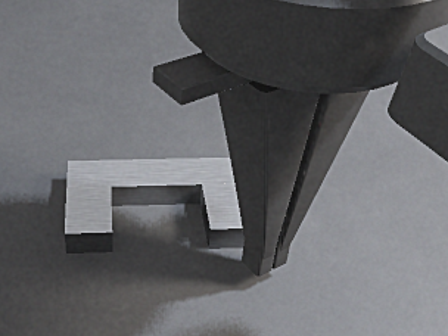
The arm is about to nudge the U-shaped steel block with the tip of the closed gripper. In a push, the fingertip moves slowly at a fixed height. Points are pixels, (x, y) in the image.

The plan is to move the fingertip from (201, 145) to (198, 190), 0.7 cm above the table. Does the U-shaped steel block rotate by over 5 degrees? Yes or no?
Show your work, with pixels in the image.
In the image, it goes mostly down.
The center of mass is at (156, 196).
The push's line passes right of the center of mass.
Pushing down, right of the center of mass, turns it clockwise.
Answer: Yes
